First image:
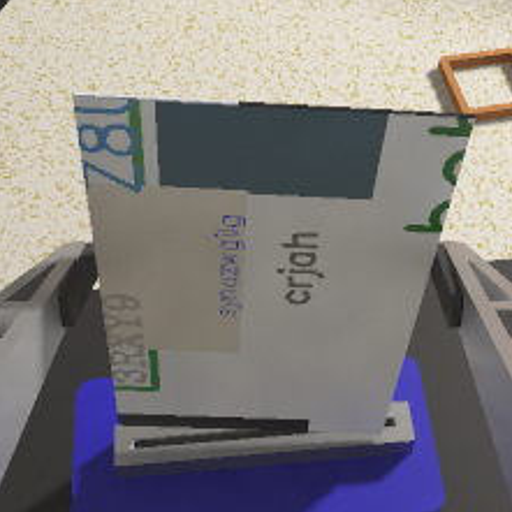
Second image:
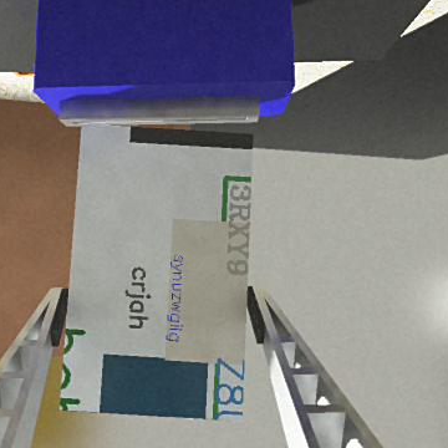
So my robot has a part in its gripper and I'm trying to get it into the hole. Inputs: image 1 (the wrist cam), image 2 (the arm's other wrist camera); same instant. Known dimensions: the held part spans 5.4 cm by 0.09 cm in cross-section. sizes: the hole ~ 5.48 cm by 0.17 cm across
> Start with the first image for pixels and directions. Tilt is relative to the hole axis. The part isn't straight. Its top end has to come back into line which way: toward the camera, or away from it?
toward
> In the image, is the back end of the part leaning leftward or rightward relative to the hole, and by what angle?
Rightward, 3°
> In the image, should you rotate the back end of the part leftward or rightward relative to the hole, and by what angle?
Leftward, 3°
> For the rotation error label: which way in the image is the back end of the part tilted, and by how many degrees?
Right, 3°
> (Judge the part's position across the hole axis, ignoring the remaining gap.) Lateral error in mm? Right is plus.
-2.7 mm
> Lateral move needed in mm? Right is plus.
2.7 mm
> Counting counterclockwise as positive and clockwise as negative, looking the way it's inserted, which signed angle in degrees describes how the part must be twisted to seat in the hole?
6°
